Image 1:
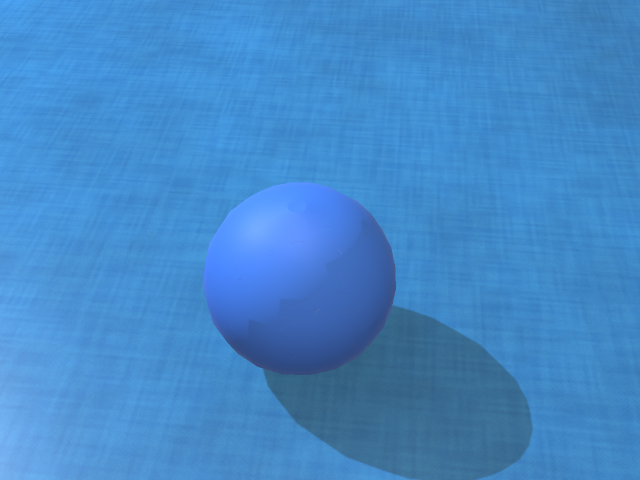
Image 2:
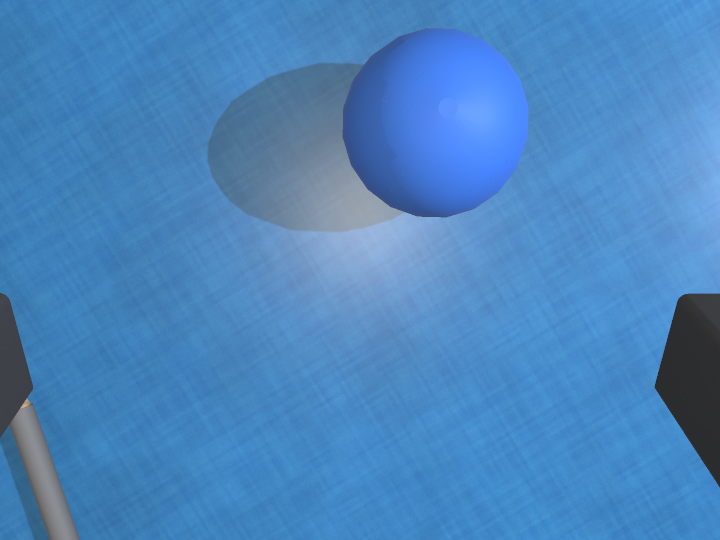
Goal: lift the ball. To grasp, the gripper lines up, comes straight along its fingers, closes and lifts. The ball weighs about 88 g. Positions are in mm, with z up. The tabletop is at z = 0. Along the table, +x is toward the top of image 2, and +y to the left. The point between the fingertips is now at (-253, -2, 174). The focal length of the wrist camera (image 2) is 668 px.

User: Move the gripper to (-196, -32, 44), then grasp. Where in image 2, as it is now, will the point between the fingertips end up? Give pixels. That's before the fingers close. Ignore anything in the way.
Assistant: (433, 116)

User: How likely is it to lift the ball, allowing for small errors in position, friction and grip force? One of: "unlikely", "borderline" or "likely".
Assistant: borderline

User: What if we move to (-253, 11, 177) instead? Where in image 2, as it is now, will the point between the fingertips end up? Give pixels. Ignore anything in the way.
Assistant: (255, 346)

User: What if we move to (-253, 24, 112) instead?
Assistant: (238, 303)

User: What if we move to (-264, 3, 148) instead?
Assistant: (317, 376)
